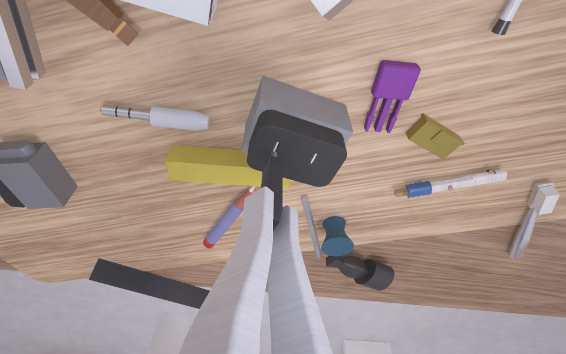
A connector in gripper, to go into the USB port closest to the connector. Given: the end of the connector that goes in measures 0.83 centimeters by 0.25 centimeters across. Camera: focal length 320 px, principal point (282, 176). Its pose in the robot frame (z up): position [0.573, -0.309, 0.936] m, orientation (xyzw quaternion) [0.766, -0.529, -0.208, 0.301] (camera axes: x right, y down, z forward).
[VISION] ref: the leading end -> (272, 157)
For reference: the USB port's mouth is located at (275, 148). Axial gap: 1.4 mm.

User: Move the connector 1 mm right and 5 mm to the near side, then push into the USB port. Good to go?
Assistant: Not yet. Turn the connector 3° counterclockwise, as seen from its tail end. Then make that move, and push it straight in.

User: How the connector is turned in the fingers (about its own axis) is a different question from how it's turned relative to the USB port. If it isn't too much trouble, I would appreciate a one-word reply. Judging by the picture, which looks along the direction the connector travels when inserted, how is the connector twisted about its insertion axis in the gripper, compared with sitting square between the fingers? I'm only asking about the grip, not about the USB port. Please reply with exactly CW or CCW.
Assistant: CCW

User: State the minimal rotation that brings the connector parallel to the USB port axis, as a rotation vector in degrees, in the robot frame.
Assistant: [0, 0, 0]

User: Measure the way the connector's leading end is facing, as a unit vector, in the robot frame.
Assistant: [0.00, 0.00, -1.00]

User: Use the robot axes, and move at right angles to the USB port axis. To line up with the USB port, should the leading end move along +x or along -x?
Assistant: +x

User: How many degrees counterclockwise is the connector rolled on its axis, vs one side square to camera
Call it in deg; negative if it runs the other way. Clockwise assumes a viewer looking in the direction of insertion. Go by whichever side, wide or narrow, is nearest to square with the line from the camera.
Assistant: -20
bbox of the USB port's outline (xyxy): [271, 141, 280, 154]
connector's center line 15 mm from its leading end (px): (271, 176)
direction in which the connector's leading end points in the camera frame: [0.00, -0.68, 0.73]
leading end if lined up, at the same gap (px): (275, 149)
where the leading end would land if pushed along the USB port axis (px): (272, 155)
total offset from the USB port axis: 5 mm
